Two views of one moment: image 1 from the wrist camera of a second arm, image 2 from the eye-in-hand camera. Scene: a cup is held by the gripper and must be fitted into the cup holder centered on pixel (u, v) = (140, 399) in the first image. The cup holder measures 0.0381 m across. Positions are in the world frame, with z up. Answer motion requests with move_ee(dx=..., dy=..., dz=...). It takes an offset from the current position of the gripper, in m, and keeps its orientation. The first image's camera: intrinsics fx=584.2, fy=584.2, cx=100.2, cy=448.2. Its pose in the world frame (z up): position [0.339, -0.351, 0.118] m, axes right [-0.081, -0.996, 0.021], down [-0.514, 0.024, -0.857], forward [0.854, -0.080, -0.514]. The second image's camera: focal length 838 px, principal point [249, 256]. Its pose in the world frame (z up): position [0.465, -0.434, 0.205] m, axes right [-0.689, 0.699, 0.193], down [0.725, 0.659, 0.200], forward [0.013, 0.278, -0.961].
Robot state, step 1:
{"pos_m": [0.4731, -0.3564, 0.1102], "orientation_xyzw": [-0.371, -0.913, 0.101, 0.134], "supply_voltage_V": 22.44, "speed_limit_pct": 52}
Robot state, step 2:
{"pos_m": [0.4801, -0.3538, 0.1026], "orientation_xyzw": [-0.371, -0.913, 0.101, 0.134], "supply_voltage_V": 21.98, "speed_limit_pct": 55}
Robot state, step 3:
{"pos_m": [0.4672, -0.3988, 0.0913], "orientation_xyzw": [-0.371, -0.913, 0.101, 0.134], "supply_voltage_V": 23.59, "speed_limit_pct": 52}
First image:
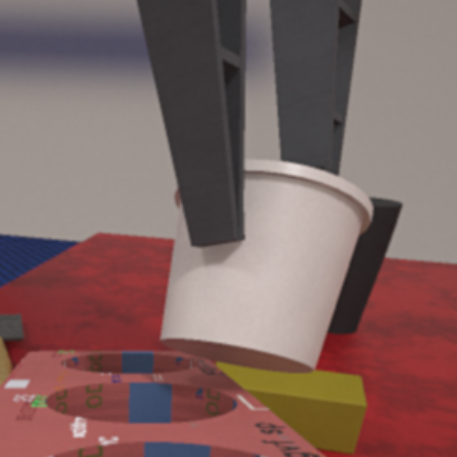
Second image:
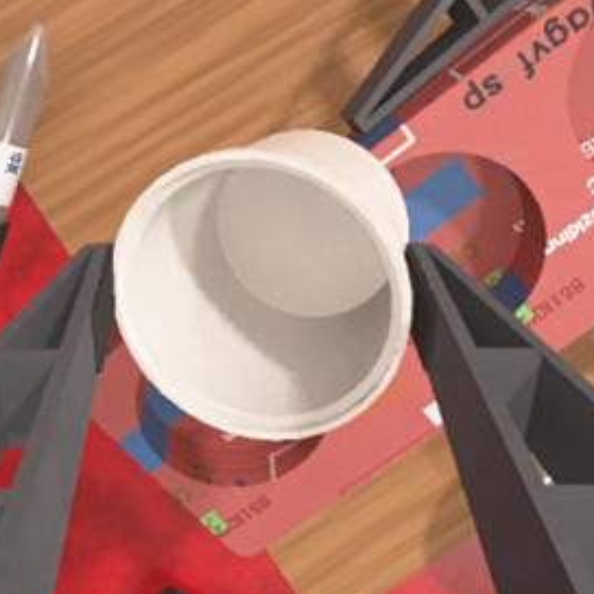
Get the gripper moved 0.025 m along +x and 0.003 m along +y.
move_ee(dx=0.0250, dy=0.0030, dz=0.0000)
